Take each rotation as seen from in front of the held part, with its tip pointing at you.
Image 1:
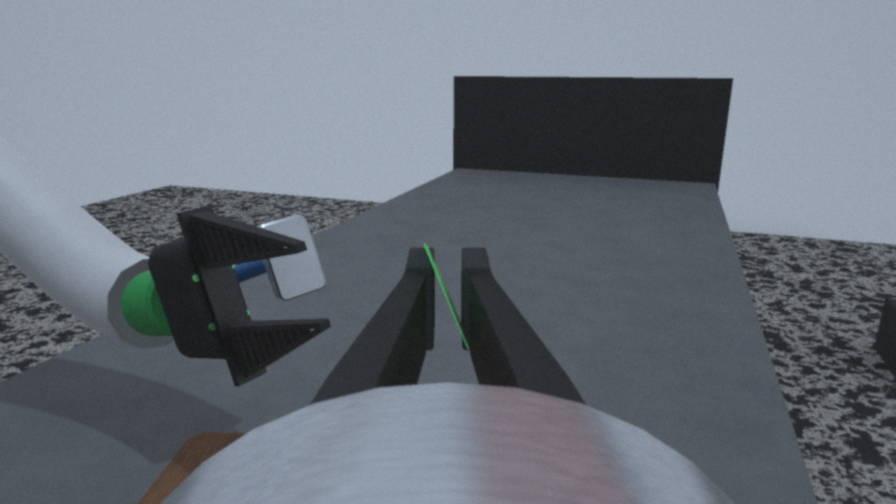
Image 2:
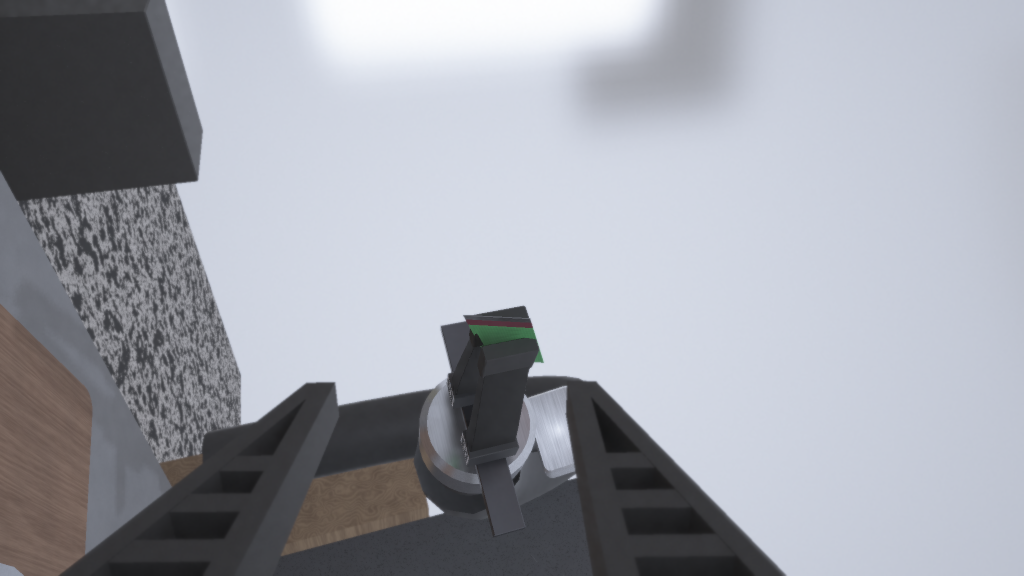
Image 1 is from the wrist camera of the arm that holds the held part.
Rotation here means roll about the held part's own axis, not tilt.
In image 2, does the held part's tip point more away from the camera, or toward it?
Toward
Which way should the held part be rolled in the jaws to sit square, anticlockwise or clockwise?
Anticlockwise
